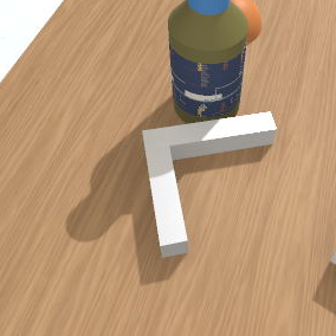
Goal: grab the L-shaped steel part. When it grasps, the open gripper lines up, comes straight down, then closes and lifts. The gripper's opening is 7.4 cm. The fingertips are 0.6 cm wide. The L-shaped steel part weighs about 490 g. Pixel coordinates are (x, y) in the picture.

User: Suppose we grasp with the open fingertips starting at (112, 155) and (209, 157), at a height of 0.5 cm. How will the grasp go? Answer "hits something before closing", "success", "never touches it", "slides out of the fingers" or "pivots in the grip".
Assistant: success
